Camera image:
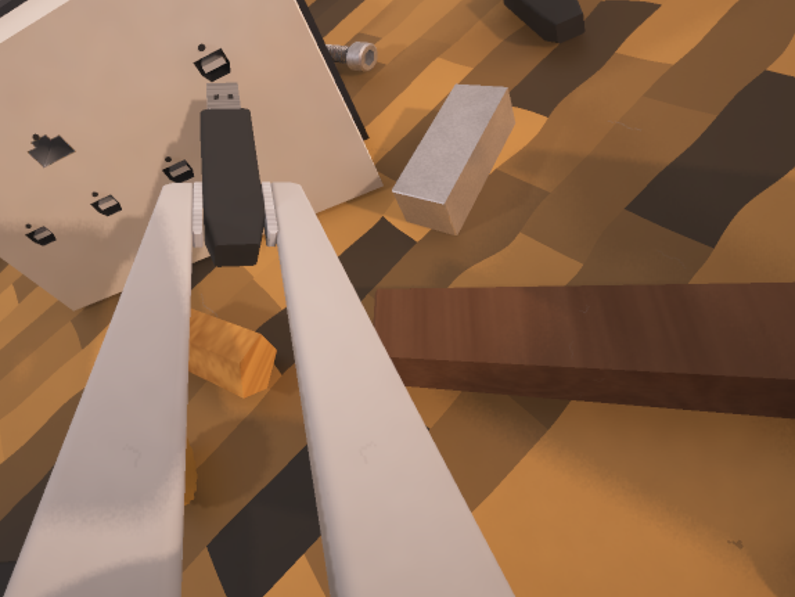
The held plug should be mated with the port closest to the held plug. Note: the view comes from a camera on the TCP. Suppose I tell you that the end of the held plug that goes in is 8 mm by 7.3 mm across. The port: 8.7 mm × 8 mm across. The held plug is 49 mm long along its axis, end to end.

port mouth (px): [214, 66]
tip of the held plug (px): [221, 93]
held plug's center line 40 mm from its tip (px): [233, 218]
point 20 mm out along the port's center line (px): [218, 108]
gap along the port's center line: 8.5 mm
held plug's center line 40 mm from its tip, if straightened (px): [233, 200]
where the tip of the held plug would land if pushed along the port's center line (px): [219, 76]

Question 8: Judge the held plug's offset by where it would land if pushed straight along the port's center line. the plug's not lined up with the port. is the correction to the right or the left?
to the left

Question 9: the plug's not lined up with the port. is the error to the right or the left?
to the right

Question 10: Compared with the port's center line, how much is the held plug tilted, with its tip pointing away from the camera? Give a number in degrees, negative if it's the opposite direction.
-8

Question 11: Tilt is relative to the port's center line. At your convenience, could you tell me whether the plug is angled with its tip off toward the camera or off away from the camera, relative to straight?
Toward

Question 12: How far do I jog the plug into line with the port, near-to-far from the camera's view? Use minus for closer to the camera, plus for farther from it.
-3.2 mm

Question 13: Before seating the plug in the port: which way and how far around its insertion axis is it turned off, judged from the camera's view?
clockwise 30°
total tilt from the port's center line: 8 deg
